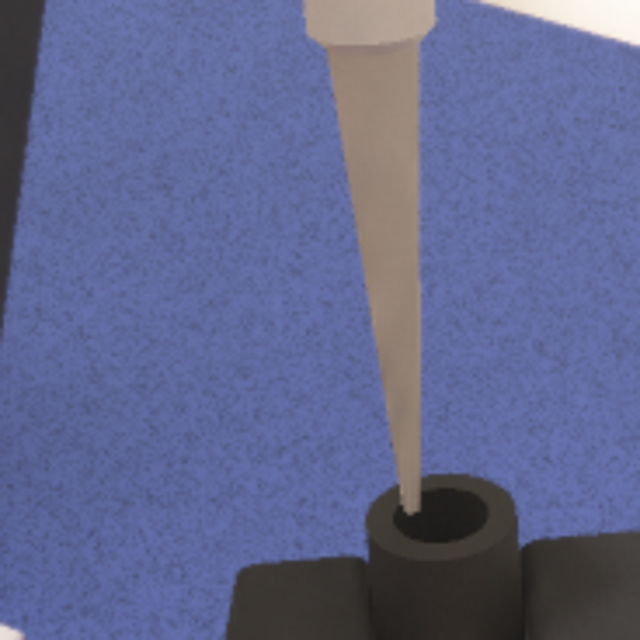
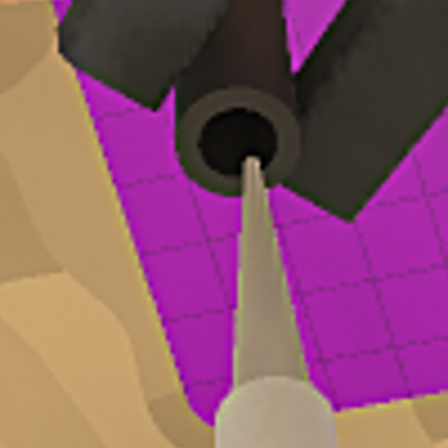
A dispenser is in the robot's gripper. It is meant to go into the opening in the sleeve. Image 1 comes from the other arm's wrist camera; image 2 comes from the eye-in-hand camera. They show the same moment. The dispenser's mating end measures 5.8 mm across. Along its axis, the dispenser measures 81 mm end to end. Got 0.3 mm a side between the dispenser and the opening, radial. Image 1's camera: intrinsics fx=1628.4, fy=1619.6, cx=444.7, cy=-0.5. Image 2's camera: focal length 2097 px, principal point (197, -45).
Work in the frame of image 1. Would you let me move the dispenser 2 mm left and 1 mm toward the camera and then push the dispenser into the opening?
No. That move goes the wrong way. Shift the dispenser 2 mm right and 1 mm toward the camera. Then push it straight in.
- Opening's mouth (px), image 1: (441, 515)
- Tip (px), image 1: (411, 508)
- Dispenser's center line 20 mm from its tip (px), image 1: (389, 236)
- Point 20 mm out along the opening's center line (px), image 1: (419, 241)
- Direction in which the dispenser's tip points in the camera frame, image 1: [0.07, 0.96, 0.27]
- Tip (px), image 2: (252, 163)
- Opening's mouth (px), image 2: (238, 143)
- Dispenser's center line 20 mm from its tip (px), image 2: (264, 303)
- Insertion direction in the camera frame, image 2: [-0.02, -0.42, 0.91]
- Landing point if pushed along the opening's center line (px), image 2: (251, 162)
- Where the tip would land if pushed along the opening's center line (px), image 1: (412, 510)
